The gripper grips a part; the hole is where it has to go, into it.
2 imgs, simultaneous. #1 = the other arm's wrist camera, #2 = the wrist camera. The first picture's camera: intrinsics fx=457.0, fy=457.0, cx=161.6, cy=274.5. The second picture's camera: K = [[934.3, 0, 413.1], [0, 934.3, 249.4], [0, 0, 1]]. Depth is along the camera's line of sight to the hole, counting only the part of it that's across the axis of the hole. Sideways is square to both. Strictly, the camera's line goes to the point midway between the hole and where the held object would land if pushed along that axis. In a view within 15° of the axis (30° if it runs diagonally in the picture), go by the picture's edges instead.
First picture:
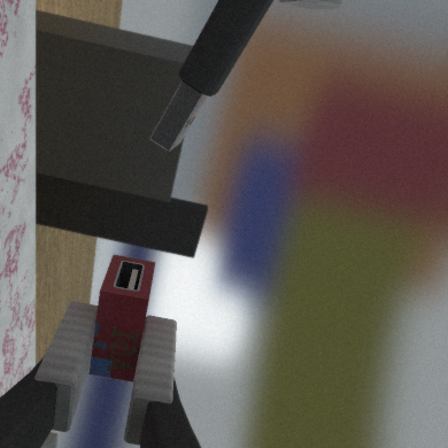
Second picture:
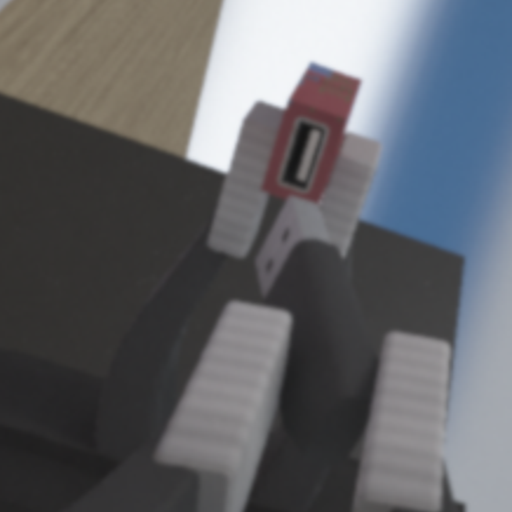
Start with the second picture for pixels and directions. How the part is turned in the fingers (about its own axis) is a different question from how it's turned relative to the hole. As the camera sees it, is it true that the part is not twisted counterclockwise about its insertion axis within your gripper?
Yes
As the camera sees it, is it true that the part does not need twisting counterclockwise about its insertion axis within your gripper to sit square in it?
No
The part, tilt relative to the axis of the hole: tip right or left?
Left
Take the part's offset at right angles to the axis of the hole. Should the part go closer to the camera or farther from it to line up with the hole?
Farther
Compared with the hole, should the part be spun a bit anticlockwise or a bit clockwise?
anticlockwise
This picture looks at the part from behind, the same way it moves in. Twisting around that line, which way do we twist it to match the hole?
Counterclockwise.
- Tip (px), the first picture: (165, 141)
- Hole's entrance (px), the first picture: (129, 275)
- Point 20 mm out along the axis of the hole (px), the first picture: (143, 191)
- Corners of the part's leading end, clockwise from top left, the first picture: (148, 139), (162, 131), (180, 143), (169, 152)
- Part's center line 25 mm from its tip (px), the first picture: (237, 16)
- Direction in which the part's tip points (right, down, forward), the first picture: [-0.50, 0.74, 0.45]
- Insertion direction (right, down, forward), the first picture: [-0.17, 0.87, 0.47]
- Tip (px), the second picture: (286, 232)
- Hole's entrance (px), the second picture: (302, 155)
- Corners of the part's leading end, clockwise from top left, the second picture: (289, 194), (318, 203), (282, 269), (254, 261)
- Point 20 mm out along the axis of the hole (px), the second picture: (280, 203)
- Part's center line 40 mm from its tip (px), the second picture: (340, 430)
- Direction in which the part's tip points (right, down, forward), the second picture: [-0.26, -0.55, 0.79]
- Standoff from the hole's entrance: 30.7 mm
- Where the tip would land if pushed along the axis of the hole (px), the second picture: (319, 154)
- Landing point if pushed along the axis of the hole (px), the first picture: (141, 275)
